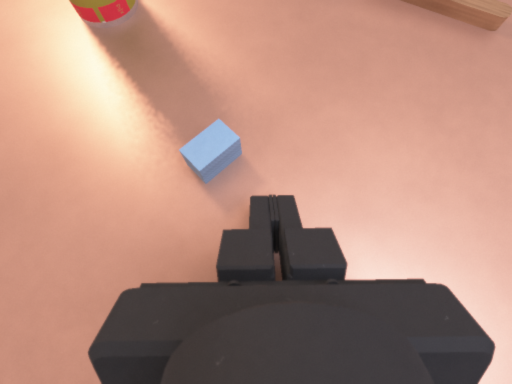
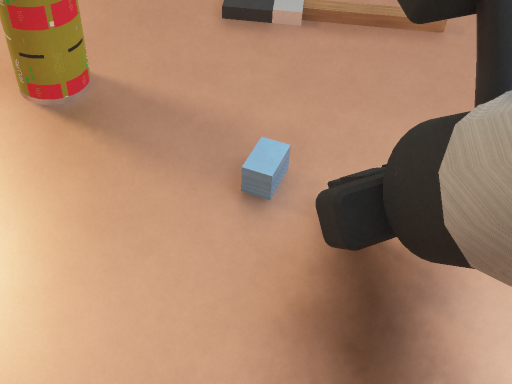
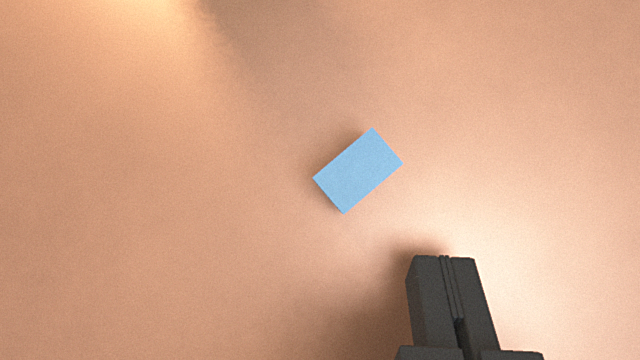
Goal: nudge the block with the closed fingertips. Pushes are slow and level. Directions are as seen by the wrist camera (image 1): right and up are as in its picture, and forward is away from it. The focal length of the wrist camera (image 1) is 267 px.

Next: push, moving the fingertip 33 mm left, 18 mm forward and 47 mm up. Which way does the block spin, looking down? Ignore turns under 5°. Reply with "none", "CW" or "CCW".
CCW

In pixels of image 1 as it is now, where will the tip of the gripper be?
(221, 138)

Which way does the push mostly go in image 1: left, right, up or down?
up

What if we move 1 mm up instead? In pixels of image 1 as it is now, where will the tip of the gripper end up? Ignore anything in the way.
(272, 208)
